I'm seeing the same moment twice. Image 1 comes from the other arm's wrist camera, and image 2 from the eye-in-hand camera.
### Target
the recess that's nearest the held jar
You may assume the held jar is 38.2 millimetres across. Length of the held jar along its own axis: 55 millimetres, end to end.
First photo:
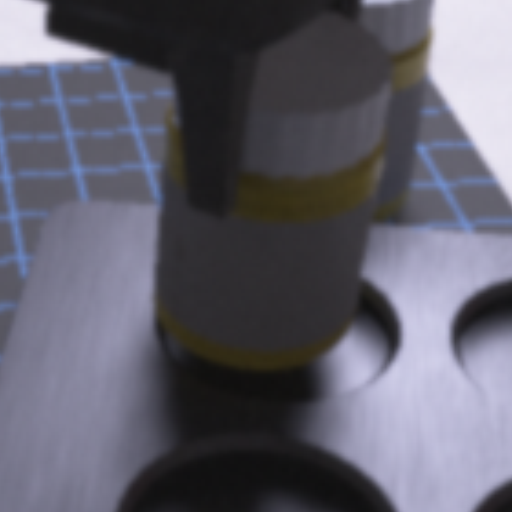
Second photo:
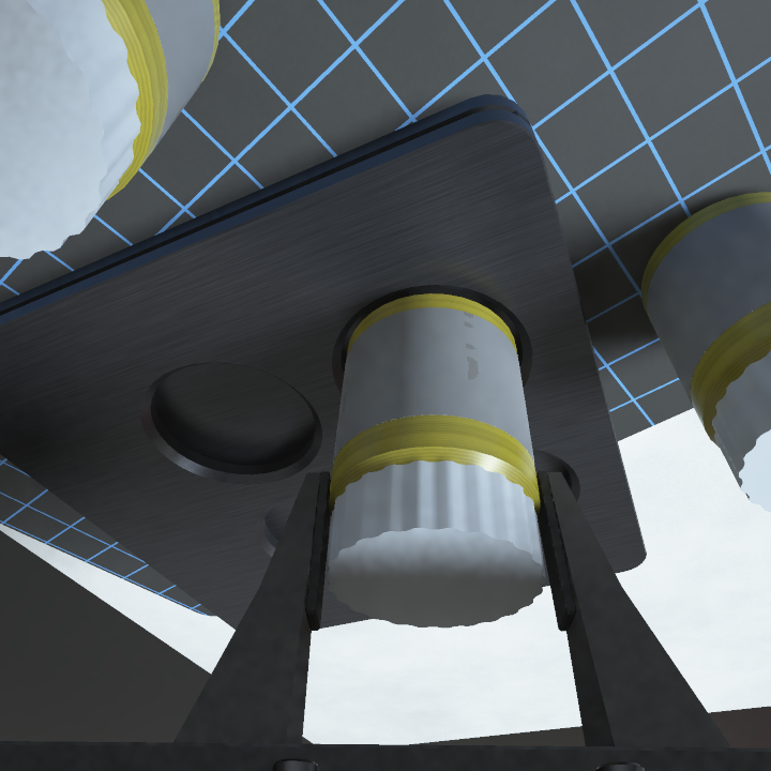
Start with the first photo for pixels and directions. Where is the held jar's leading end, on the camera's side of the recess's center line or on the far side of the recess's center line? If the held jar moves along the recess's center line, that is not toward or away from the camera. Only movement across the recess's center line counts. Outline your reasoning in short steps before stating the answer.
The first photo: leading end at [252, 308], recess at [277, 321]
The second photo: leading end at [431, 354], recess at [431, 368]
Let g be the gap along the axis, d the offset away from the first photo's camera, and s the offset to the right in the first photo
s ≈ -4.9 mm
In the first photo it looks 1.9 mm out along the axis: 0.79 g + 0.61 d + 0.01 s = 1.9
In the second photo it looks 0.1 mm across the axis (right is positive): 0.95 d + 0.31 s = 0.1
Solving: g = 1.2 mm, d = 1.7 mm
So: far side
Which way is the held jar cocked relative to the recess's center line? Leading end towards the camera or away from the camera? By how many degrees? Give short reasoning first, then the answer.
If it were straight, the held jar would be seen about 53° from end-on
It's seen about 50° from end-on
Its rear end leans 53 - 50 = 3° towards the camera, so its leading end points away from the camera
So: 3 degrees away
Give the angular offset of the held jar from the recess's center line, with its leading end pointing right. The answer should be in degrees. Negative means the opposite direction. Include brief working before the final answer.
Leading end at [252, 308]
50 mm back along its center line: [281, 82]
If it were straight, that would be at [271, 74]
The difference has a component of 10.2 px right
At about 5.94 px/mm, that's 10.2 / 5.94 = 1.7 mm
Its rear end leans asin(1.7 / 50) = 2° that way, so its leading end points left
So: -2
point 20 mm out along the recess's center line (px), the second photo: [435, 431]
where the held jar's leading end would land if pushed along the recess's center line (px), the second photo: [430, 351]
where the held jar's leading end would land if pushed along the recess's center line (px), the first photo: [251, 313]
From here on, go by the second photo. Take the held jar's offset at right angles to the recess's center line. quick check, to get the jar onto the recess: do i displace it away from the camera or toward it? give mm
away from the camera, 5.2 mm
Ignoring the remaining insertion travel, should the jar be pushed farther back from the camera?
Yes.
